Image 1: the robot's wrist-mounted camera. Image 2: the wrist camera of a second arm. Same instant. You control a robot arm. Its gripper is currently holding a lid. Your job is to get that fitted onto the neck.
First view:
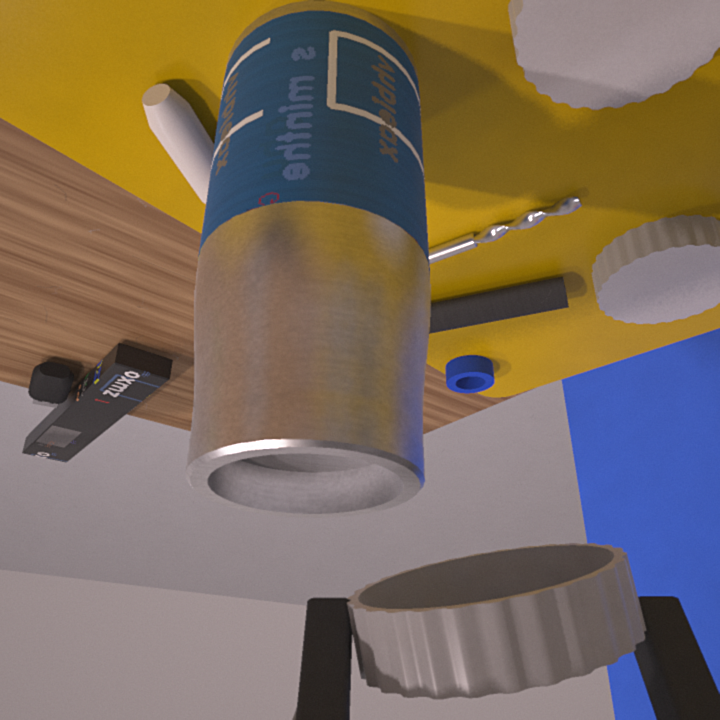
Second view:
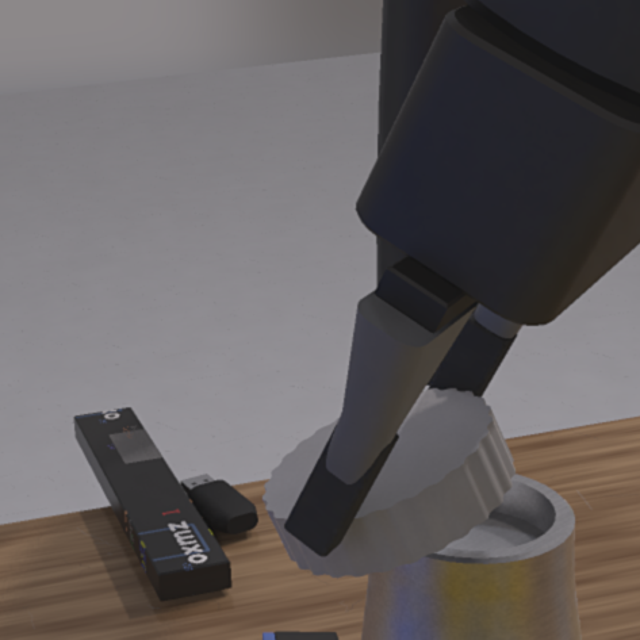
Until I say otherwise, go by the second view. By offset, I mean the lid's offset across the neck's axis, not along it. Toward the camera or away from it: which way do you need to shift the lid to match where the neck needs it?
Away

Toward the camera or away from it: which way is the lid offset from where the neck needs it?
Toward

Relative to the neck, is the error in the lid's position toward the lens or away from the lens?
Toward the lens

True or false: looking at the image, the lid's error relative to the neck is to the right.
False

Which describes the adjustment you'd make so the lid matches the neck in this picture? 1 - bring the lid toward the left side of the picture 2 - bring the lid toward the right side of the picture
2

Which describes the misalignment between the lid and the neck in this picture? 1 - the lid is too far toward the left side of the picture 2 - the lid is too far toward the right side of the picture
1

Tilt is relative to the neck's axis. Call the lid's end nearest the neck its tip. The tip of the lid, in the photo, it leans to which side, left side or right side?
right

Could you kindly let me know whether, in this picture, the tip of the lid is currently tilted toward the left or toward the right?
The tip is tilted toward the right.

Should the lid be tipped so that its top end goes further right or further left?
right
